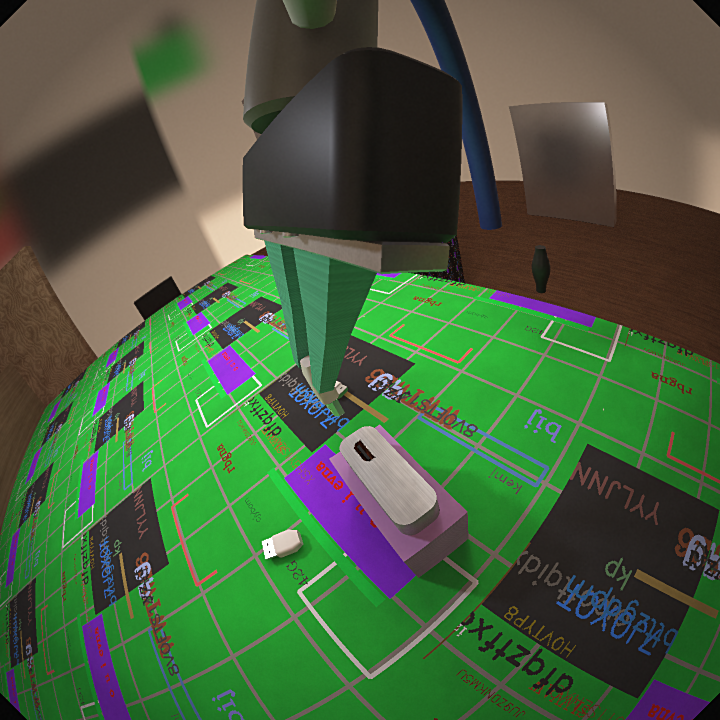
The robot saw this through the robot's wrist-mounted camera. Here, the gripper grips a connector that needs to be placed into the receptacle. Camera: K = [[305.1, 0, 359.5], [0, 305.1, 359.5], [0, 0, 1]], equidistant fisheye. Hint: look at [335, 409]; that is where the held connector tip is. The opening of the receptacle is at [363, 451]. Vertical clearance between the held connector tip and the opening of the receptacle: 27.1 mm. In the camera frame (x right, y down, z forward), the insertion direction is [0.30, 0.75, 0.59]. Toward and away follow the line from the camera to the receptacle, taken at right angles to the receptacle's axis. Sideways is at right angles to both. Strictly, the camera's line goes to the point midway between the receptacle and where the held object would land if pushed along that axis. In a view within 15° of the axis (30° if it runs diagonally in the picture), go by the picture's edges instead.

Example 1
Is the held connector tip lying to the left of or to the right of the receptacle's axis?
left

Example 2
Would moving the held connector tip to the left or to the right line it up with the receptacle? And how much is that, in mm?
right, 2.1 mm

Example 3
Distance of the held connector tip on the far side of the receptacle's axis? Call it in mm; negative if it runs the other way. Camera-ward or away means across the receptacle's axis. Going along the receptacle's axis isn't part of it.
8.1

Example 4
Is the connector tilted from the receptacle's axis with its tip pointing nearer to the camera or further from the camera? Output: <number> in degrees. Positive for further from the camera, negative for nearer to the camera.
-9

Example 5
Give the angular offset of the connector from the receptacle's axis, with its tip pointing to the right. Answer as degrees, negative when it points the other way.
1

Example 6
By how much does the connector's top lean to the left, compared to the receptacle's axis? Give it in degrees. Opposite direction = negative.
1
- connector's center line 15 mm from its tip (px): [321, 384]
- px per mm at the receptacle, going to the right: 2.0
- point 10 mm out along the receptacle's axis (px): [356, 440]
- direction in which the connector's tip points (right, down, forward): [0.37, 0.80, 0.46]
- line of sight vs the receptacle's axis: 38°
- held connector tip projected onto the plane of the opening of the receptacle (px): [353, 442]
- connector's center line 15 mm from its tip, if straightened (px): [323, 386]
